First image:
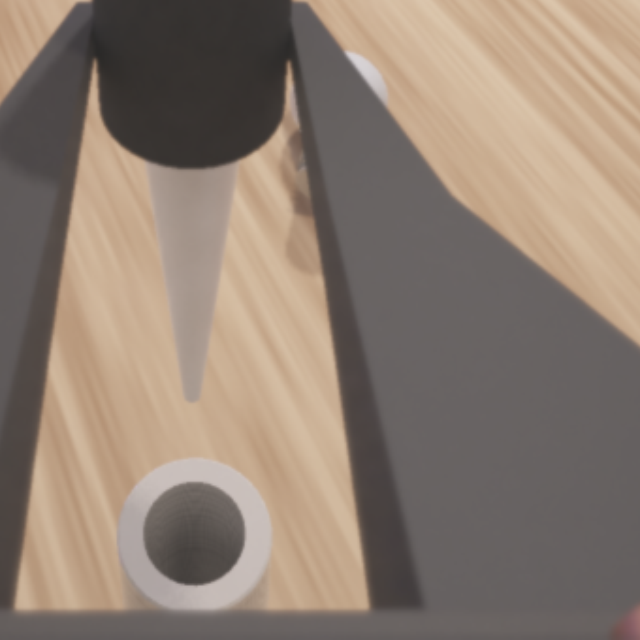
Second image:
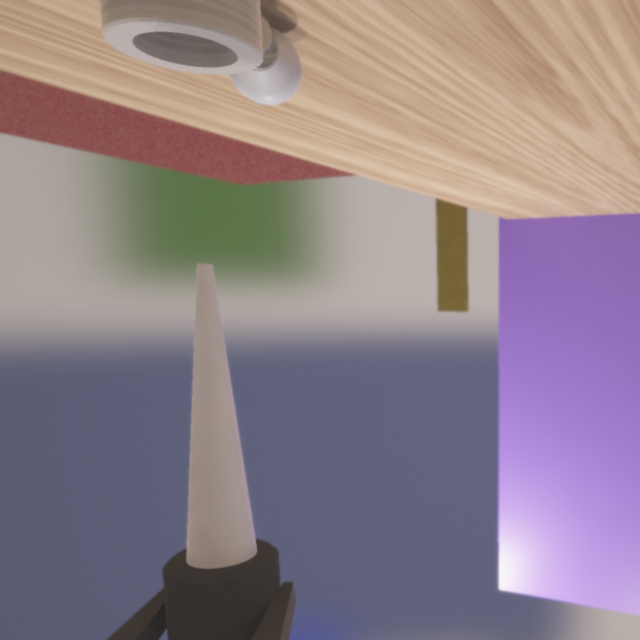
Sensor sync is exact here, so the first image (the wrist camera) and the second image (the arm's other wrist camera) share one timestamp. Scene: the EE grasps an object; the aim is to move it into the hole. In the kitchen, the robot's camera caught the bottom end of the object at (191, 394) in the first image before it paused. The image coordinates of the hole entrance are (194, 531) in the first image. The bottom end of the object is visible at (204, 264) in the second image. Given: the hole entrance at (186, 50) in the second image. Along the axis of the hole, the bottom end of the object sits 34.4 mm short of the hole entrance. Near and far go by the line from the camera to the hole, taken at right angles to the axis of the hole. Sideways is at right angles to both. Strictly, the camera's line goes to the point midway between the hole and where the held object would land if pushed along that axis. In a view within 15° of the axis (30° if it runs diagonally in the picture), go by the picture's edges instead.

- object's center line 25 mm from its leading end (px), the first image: (191, 275)
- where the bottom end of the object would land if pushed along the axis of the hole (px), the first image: (194, 526)
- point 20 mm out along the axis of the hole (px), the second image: (196, 177)
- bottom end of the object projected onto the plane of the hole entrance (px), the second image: (189, 52)
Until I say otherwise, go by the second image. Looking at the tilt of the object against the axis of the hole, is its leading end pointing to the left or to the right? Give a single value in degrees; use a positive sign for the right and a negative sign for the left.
1
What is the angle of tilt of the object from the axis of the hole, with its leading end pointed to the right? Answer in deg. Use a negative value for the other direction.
1
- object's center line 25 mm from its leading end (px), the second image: (213, 405)
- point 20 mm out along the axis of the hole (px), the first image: (192, 459)
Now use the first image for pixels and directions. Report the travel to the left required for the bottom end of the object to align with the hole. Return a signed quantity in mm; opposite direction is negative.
0.0
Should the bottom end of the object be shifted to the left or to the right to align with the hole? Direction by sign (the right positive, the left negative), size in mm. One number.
0.0
